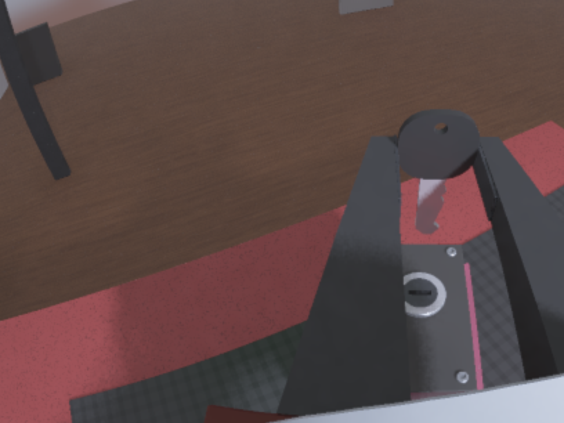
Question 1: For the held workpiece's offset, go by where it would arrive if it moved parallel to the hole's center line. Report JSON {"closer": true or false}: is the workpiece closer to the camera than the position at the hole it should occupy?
{"closer": false}
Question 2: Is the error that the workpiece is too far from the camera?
Yes
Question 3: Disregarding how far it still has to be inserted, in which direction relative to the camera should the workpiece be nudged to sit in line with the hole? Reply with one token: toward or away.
toward
